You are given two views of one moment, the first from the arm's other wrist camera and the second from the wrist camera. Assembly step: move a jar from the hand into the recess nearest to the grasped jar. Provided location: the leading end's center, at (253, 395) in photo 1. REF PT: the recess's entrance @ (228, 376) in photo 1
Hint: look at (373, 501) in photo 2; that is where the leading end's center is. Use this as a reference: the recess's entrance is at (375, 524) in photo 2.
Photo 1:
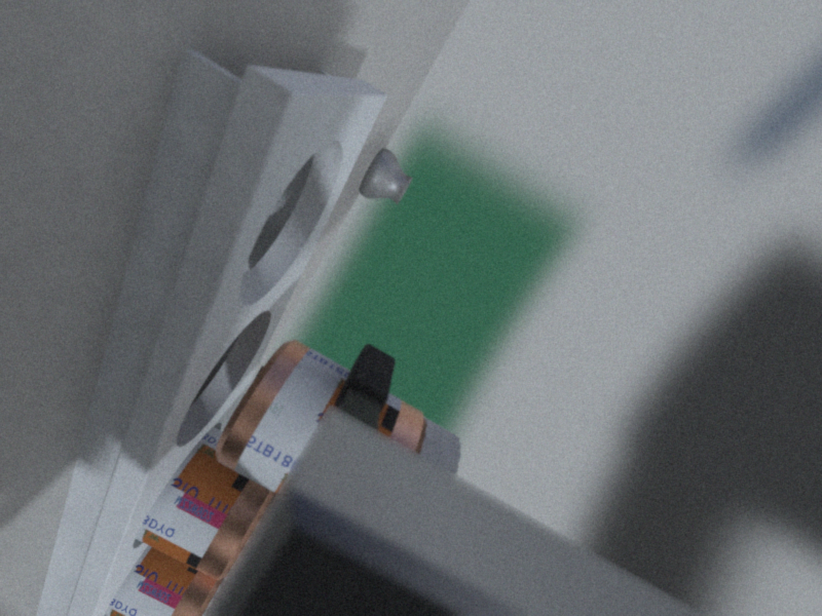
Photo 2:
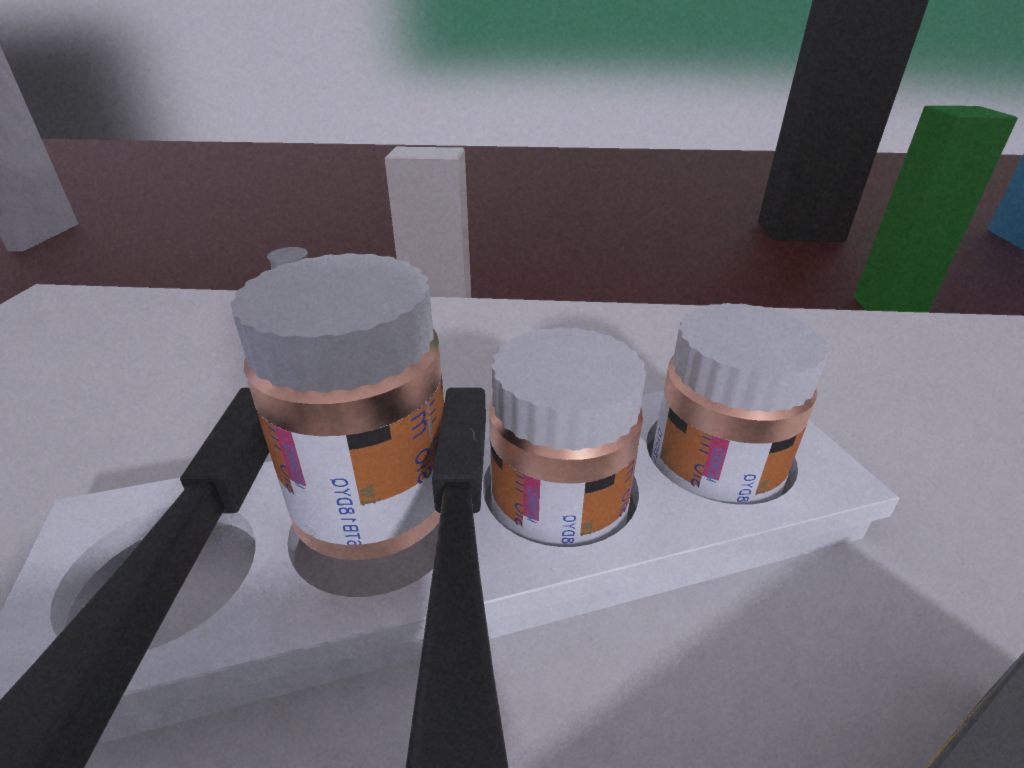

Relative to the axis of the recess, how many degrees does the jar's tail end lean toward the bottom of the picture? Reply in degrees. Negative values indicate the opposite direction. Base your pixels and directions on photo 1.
0
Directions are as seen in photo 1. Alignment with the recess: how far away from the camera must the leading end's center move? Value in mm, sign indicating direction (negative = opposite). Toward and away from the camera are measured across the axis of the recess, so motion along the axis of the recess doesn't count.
0
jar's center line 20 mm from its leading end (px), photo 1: (311, 427)
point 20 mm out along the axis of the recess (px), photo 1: (286, 408)
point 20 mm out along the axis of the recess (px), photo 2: (364, 471)
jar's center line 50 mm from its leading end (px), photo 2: (342, 339)
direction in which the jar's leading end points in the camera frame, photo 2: [0.00, 0.82, 0.57]
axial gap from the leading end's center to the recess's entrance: 10 mm
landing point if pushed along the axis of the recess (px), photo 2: (378, 525)
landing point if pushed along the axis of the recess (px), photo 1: (225, 379)
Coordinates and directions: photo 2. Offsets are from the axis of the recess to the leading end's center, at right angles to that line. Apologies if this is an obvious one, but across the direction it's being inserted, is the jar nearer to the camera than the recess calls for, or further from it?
nearer
